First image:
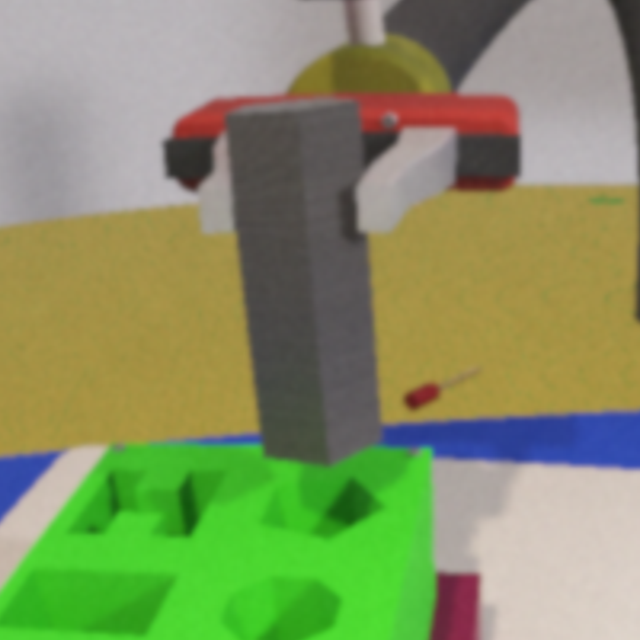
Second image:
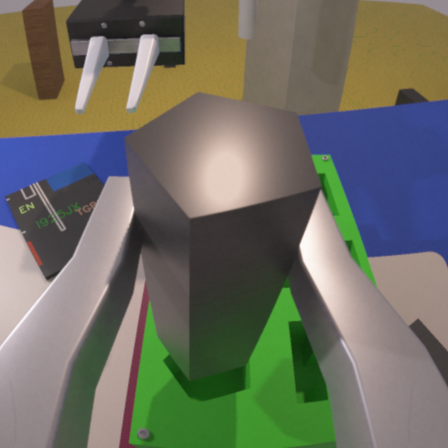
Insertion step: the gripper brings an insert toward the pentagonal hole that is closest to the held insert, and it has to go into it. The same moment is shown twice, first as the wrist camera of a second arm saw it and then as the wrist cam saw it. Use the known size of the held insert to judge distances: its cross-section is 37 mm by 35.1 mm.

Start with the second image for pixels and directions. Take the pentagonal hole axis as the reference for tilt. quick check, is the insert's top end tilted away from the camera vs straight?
no
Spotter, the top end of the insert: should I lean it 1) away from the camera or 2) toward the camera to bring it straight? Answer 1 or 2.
1
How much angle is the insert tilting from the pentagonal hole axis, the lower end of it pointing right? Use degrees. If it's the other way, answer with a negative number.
-2
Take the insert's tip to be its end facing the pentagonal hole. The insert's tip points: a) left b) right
a
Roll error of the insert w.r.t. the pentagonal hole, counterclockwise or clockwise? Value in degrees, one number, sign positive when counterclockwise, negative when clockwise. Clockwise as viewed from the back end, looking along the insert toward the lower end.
1
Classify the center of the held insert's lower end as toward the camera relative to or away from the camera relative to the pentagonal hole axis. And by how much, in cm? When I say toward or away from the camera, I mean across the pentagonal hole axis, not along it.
Away, 0.26 cm
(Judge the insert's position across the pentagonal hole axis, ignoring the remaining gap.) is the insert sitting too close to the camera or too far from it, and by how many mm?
too far from the camera, 2.6 mm
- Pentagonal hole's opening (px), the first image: (320, 505)
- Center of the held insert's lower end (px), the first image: (320, 441)
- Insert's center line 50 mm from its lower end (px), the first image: (305, 285)
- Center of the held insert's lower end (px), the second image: (206, 339)
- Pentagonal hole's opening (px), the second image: (210, 363)
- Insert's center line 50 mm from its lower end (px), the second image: (212, 283)
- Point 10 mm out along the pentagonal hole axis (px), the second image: (211, 356)
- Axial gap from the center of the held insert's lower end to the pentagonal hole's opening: 2.43 cm
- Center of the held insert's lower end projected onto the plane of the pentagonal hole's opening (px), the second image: (205, 358)
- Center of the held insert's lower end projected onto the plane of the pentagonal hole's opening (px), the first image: (326, 509)
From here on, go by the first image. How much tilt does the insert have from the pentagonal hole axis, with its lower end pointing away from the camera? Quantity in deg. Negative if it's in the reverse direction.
-2
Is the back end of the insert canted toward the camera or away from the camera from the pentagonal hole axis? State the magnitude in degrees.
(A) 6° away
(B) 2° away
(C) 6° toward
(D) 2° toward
B
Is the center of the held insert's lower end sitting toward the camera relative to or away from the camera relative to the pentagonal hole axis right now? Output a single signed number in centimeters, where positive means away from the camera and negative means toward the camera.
-0.31
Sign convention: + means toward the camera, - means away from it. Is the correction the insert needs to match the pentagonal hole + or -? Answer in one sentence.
The correction is -.
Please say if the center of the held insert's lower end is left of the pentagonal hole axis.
No
